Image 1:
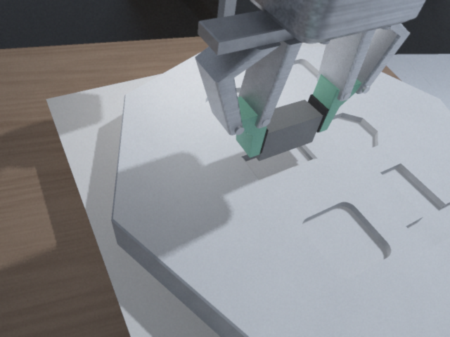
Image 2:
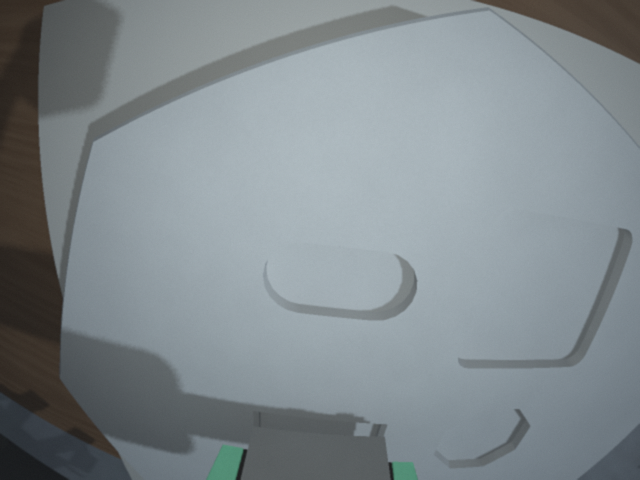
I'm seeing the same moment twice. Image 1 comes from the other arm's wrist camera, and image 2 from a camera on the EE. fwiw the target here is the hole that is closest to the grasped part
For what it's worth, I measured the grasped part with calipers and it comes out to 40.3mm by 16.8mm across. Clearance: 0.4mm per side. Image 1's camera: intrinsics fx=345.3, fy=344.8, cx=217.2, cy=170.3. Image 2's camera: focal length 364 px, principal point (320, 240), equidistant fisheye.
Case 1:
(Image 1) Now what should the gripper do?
Tilt the grasped part's rear end 2.2° to the near side, pivoting on its leading end. Shift the grasped part 3.8 mm right and 3.3 mm to the near side. Then push it straight in.
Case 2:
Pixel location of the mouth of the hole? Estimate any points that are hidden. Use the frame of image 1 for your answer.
(279, 157)
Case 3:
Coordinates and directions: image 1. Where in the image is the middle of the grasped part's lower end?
(278, 142)
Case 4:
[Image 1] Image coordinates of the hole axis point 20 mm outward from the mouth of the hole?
(288, 134)
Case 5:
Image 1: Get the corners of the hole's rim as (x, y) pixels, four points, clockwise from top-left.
(244, 157), (297, 139), (314, 157), (260, 178)
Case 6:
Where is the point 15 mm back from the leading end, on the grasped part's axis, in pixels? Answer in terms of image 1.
(284, 123)
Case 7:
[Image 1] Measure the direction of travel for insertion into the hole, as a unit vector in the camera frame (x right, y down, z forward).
[-0.10, 0.64, 0.76]
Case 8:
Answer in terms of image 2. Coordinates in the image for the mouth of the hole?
(317, 438)
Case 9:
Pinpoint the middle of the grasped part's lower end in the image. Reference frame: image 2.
(317, 449)
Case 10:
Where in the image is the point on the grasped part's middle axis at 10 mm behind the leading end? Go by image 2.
(315, 474)
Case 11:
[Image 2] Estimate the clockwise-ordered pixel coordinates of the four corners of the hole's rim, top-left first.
(258, 414), (382, 427), (372, 456), (258, 444)
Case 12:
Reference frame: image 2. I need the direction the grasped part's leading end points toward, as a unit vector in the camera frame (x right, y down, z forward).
[0.03, -0.33, 0.94]
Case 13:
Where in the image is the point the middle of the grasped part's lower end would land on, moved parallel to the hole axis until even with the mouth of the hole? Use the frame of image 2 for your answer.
(318, 429)
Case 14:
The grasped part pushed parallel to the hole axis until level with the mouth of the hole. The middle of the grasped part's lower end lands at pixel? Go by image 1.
(275, 152)
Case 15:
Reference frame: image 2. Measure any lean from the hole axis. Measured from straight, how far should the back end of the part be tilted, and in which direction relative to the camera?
2.1°, away from the camera
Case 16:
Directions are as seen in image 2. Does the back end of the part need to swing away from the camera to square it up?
Yes
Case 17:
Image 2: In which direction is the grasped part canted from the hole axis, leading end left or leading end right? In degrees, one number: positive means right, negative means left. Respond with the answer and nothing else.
-1.1
